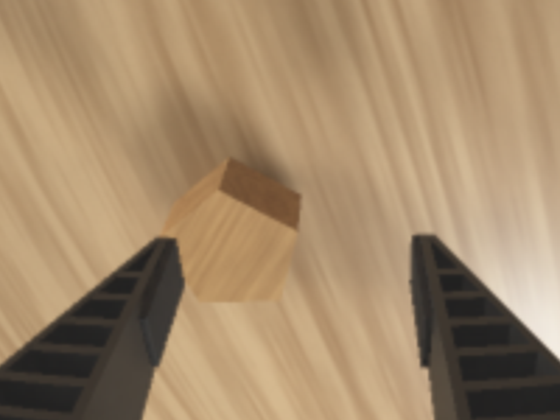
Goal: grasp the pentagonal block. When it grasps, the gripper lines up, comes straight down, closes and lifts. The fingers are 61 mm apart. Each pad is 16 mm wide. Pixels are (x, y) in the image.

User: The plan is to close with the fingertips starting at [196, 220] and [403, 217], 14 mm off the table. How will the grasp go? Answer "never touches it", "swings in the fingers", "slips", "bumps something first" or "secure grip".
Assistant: bumps something first
